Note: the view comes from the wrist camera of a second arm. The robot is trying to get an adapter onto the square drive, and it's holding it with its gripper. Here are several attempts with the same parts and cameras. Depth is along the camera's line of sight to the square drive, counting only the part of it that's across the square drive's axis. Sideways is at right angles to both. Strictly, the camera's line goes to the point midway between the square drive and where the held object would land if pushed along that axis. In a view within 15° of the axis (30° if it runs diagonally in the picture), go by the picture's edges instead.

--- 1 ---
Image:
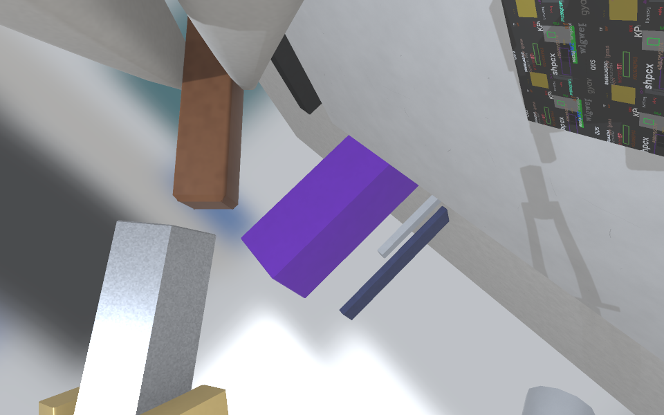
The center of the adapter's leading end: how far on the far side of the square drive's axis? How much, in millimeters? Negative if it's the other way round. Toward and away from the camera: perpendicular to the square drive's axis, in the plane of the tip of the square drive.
+16.1
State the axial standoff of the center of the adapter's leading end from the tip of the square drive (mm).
3.0

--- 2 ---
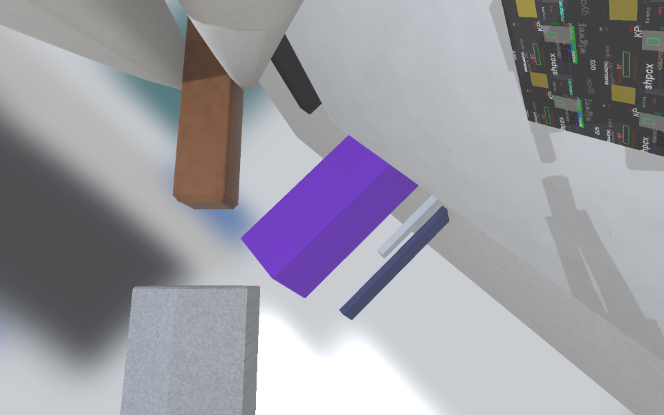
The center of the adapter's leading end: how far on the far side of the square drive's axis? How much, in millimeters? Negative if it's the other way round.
0.0
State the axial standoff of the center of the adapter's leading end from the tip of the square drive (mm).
14.7

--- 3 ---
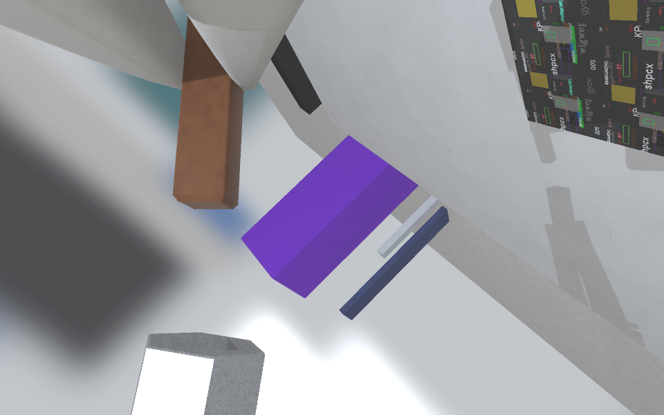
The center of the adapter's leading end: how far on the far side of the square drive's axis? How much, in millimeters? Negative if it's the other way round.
+0.8
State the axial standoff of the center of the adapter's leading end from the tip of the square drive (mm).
24.6
